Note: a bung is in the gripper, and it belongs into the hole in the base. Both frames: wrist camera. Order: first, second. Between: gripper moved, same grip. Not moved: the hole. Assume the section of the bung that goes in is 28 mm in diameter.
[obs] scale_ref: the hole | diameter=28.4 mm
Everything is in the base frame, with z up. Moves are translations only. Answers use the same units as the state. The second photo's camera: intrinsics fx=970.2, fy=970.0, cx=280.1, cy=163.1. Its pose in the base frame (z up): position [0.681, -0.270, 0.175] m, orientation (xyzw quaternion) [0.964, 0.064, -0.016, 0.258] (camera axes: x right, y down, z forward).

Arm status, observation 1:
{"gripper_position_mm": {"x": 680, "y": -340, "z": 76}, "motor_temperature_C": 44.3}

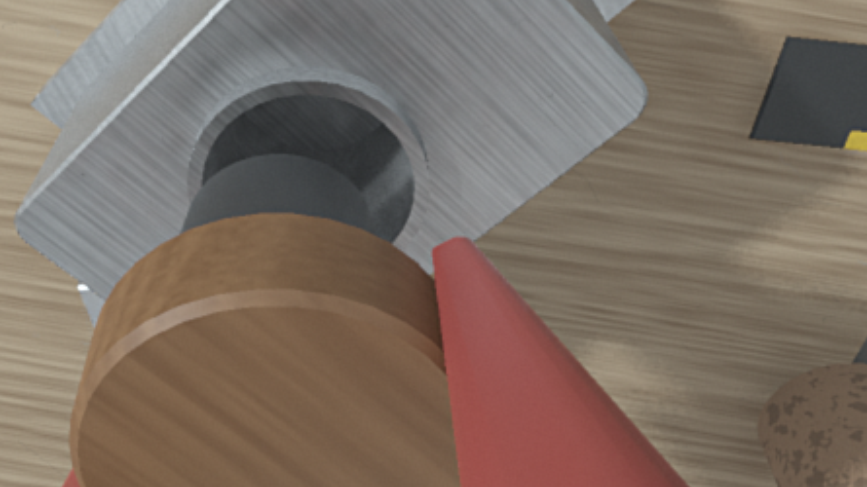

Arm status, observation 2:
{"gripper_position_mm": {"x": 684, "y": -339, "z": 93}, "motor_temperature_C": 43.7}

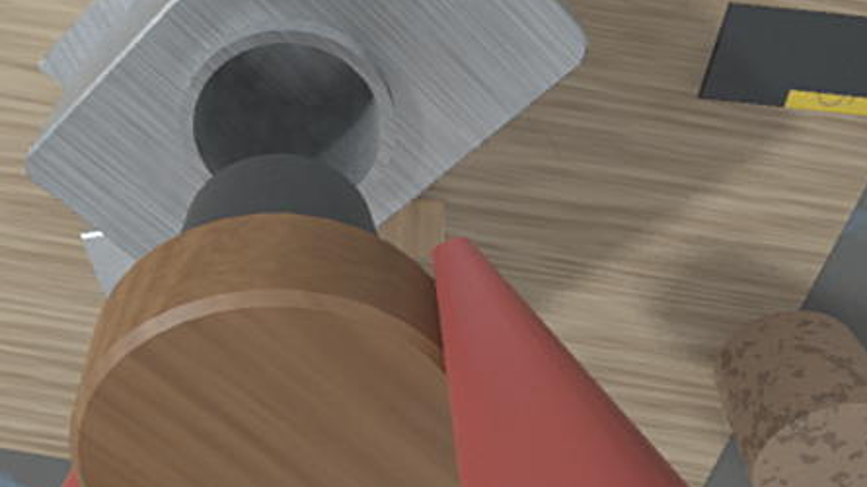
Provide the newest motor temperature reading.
43.7 C
